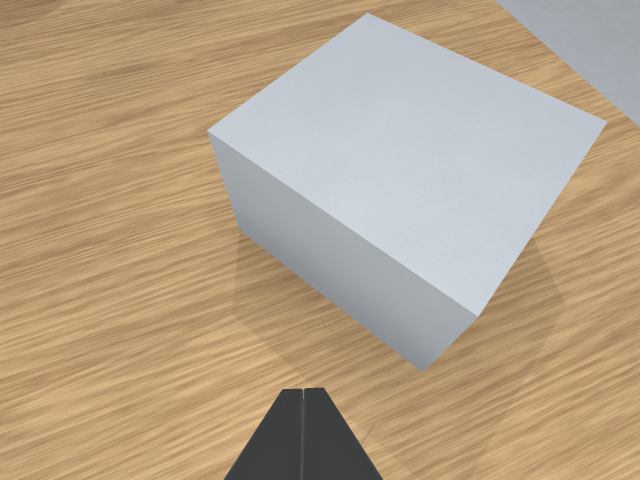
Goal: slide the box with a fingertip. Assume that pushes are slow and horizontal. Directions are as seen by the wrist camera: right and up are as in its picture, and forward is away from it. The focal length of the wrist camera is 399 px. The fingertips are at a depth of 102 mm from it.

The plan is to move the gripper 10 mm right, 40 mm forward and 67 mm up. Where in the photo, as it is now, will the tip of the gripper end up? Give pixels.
[337, 165]

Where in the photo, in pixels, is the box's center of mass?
[393, 184]

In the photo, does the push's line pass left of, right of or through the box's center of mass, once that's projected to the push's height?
Left of it

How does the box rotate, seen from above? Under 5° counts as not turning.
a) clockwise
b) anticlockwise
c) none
a
